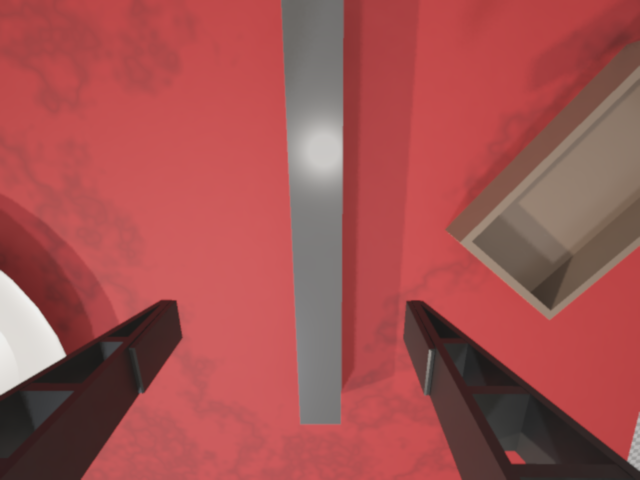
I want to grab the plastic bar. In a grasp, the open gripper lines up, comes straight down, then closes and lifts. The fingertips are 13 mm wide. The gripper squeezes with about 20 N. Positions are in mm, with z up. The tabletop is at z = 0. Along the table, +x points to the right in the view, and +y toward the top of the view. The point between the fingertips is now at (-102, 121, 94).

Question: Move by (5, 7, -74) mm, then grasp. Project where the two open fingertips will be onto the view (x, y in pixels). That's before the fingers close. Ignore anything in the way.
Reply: (249, 227) and (380, 227)

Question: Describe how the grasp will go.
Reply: It's held firmly, and lifts cleanly.
